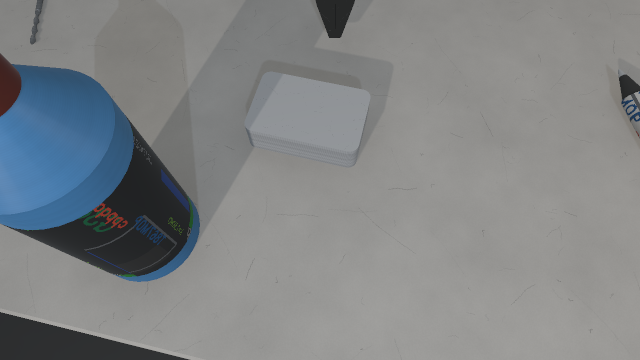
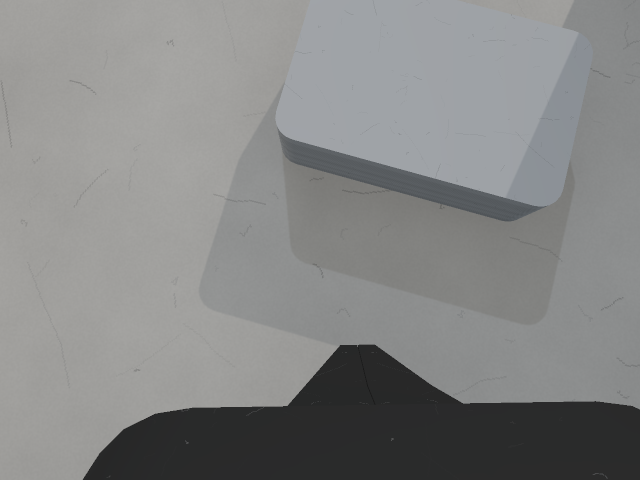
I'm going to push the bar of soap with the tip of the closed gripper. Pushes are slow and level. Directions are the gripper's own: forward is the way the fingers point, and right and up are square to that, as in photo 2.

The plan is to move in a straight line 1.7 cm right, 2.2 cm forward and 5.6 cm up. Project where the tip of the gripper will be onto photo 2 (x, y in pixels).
(413, 144)

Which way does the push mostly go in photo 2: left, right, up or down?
up

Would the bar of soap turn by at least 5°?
No
